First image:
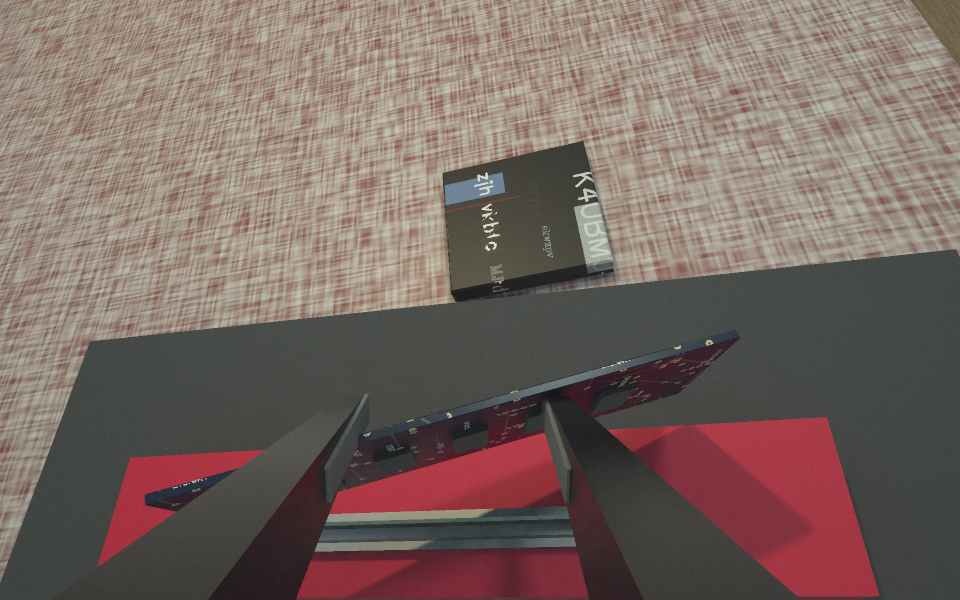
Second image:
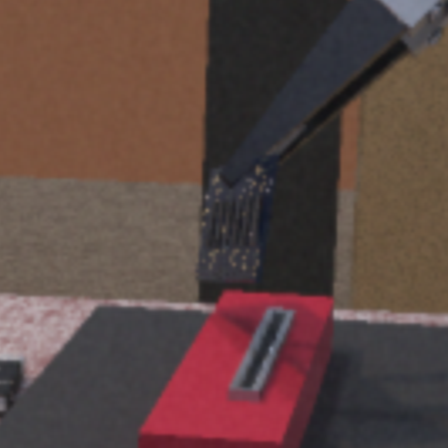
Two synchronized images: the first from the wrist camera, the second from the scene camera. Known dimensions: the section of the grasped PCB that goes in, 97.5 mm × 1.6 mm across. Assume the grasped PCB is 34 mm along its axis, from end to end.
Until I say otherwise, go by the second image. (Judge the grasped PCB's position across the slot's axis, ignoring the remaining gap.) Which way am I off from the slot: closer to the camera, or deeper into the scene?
Deeper into the scene.

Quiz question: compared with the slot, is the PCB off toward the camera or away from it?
Away from it

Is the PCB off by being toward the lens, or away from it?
Away from the lens, 12.4 mm.

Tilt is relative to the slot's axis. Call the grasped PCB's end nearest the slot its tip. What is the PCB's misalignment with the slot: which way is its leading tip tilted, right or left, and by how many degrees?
Left, 6 degrees

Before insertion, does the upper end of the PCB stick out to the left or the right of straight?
right

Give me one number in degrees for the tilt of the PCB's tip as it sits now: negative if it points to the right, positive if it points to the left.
+6°

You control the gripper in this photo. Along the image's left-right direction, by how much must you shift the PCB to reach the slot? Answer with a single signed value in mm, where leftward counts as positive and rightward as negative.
-11.8 mm

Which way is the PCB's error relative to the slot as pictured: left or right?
Left

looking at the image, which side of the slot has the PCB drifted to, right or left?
left

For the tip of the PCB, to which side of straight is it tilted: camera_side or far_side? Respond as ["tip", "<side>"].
["tip", "camera_side"]

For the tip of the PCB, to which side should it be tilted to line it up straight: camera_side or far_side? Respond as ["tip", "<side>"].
["tip", "far_side"]

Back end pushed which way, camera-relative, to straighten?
Toward the camera.
